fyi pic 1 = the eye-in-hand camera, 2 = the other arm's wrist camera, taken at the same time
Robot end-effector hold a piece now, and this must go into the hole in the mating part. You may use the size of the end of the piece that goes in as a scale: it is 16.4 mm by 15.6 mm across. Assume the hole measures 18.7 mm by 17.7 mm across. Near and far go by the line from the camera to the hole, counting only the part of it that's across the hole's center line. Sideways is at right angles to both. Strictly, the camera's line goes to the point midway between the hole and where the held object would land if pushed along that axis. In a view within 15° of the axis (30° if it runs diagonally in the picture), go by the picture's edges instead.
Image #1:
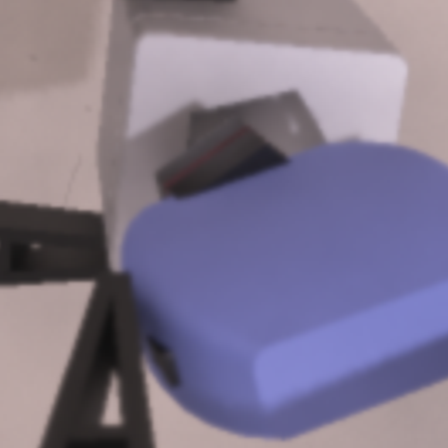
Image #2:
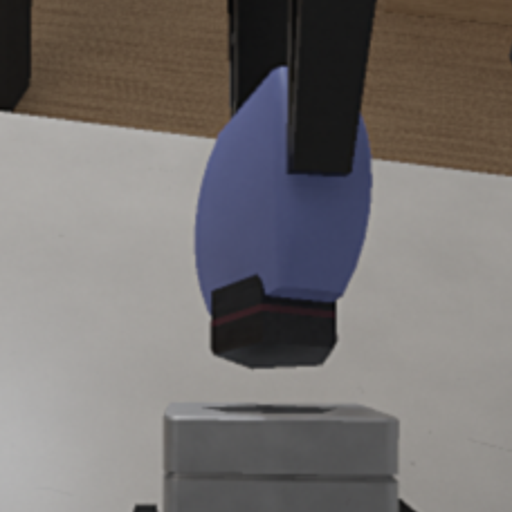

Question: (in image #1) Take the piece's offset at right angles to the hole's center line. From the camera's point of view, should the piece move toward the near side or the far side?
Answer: Toward the far side.
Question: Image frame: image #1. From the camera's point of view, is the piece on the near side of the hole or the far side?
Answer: The near side.
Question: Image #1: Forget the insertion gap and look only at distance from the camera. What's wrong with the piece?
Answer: Too close to the camera.
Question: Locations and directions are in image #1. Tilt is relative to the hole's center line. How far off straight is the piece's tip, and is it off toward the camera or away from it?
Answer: 7°, toward the camera
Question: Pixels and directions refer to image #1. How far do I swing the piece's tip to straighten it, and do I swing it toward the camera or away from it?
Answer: 7°, away from the camera
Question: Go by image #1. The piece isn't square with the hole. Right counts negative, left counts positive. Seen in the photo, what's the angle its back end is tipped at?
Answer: -13°
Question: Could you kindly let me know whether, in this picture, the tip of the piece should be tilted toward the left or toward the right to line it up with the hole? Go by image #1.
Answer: The tip should be tilted toward the right.
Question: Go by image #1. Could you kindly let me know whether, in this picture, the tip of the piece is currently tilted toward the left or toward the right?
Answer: The tip is tilted toward the left.
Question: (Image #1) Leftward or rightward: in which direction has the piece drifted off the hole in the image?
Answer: Leftward
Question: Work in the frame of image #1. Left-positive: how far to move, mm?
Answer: -4 mm
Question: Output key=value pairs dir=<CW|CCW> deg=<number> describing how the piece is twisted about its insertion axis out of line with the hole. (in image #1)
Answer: dir=CCW deg=20
